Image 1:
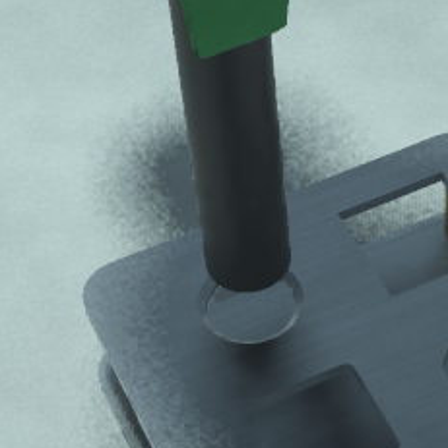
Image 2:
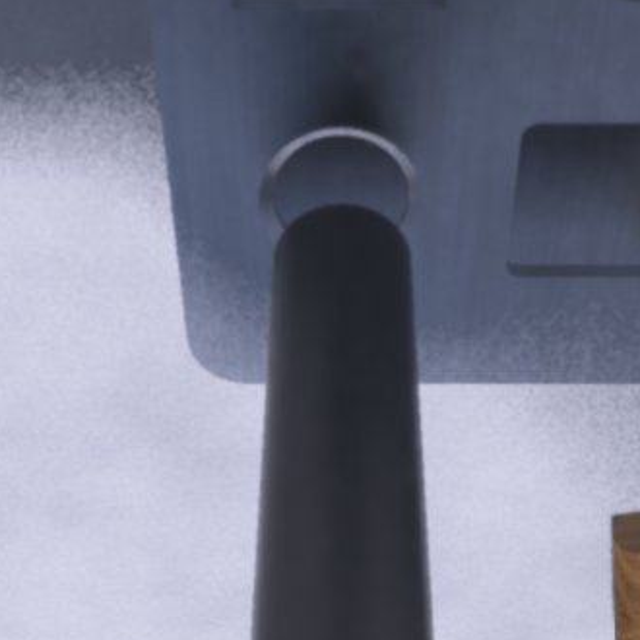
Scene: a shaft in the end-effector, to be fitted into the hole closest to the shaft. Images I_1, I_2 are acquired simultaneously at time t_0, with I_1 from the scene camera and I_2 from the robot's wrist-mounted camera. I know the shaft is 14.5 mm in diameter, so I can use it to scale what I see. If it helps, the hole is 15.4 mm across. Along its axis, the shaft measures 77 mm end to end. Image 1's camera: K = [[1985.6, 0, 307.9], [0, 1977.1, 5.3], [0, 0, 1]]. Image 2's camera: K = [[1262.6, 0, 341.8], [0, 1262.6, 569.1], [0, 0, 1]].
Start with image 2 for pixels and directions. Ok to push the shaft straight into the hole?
Yes. It's lined up and straight, so guide it straight in.
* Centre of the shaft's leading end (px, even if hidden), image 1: (248, 265)
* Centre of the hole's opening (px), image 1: (250, 300)
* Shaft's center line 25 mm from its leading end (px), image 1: (237, 169)
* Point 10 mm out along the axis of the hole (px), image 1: (246, 264)
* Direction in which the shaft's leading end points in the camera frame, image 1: [0.05, 0.71, 0.70]
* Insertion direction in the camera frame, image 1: [0.04, 0.72, 0.70]
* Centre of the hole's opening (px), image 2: (340, 204)
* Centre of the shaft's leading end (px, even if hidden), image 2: (342, 252)
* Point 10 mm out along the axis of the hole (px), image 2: (340, 257)
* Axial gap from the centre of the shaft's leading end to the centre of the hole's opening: 9.6 mm
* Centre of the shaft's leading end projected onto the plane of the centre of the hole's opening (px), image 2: (342, 201)
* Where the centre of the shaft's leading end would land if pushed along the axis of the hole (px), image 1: (252, 300)
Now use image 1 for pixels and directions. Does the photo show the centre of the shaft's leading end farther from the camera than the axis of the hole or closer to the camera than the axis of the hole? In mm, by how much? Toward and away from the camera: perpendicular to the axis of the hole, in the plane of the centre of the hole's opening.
0.1 mm closer
